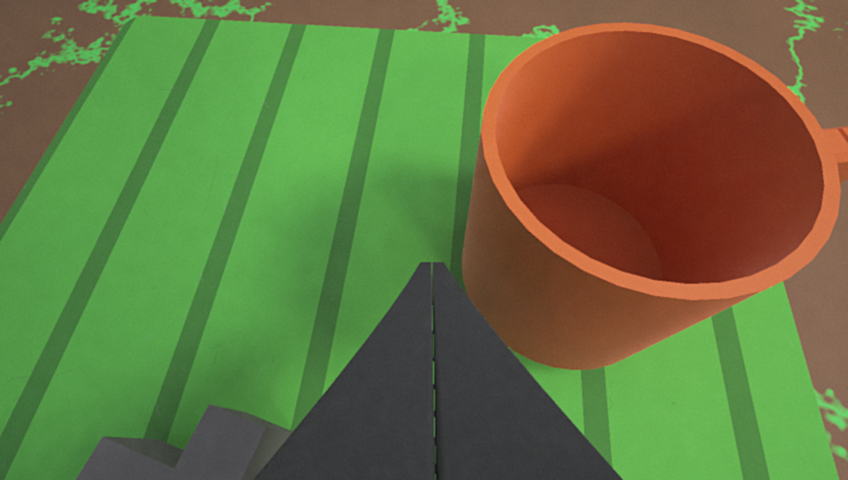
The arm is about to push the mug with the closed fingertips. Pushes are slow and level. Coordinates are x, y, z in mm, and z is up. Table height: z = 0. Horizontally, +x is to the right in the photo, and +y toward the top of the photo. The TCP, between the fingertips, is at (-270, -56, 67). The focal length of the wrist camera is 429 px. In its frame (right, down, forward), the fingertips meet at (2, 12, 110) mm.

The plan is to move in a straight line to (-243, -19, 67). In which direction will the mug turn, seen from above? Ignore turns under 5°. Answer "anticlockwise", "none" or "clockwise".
clockwise

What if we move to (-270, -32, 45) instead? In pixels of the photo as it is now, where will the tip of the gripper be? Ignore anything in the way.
(431, 242)

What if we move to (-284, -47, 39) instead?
(387, 291)
